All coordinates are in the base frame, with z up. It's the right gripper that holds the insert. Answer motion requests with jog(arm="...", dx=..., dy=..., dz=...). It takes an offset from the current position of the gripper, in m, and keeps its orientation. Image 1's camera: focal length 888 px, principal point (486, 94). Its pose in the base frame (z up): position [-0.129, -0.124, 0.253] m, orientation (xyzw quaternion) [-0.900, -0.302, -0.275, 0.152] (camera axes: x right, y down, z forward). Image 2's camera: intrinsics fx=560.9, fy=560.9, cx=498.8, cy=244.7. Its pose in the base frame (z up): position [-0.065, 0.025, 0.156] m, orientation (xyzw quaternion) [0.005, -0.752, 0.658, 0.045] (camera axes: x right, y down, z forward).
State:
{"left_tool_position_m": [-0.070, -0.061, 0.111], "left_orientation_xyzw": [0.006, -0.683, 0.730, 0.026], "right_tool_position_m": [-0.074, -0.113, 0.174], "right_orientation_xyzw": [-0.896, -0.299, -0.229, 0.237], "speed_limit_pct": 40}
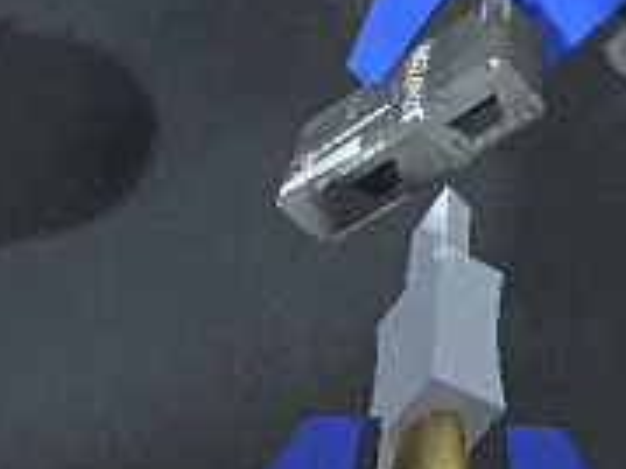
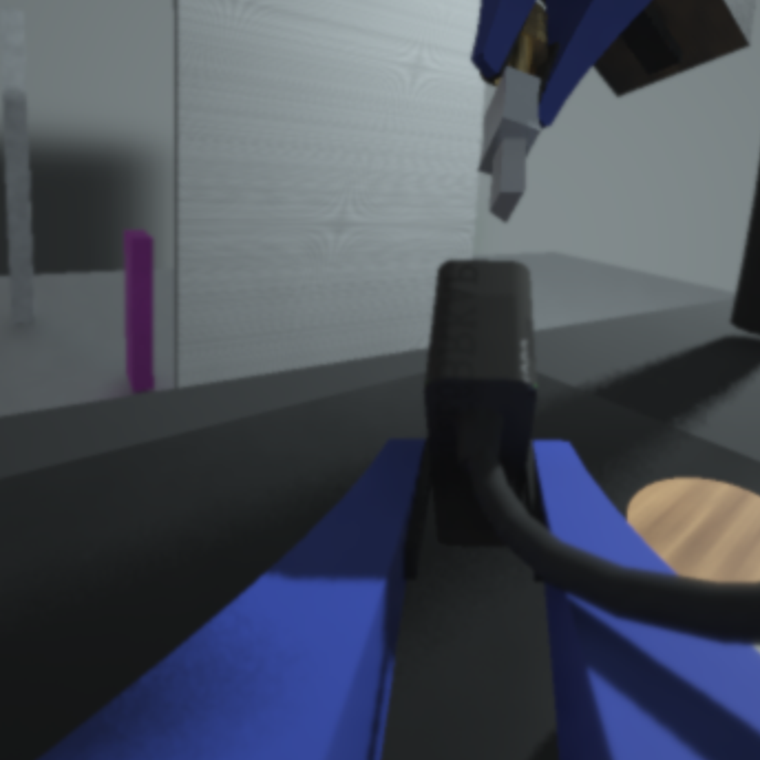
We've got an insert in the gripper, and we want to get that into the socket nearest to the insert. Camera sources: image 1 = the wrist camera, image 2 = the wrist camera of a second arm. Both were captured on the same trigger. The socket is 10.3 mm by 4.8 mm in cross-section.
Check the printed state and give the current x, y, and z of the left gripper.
[-0.070, -0.061, 0.111]

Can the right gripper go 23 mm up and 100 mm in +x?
jog(arm="right", dx=0.100, dy=0.000, dz=0.023)

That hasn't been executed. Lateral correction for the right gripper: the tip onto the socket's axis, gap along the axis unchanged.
jog(arm="right", dx=0.004, dy=0.001, dz=0.001)
